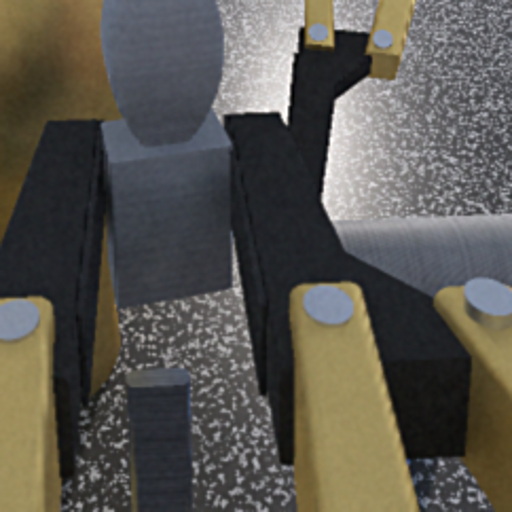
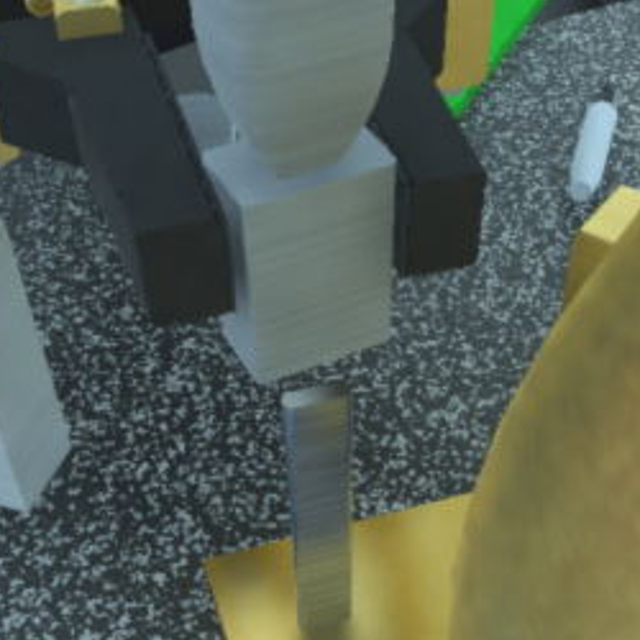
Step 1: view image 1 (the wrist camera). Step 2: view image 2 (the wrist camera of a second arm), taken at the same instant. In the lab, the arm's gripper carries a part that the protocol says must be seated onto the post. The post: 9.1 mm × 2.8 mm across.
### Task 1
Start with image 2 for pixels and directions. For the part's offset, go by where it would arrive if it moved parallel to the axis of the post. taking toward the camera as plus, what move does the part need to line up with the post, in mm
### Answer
-5 mm
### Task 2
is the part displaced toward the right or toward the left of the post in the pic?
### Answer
toward the left
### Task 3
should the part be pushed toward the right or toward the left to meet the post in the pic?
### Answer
toward the right
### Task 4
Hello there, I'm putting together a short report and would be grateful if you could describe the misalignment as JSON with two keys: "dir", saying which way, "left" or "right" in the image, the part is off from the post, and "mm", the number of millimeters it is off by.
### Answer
{"dir": "left", "mm": 1}
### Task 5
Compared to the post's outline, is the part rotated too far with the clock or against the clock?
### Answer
against
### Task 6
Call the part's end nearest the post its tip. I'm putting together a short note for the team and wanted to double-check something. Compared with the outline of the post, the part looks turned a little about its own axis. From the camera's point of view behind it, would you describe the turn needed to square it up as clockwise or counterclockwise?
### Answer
Clockwise
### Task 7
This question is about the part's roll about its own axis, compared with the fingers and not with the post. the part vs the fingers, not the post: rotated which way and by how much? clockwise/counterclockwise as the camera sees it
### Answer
counterclockwise, 10°
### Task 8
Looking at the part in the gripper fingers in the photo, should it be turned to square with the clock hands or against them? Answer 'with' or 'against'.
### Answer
with
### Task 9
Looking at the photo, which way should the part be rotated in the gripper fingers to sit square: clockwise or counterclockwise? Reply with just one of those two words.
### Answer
clockwise
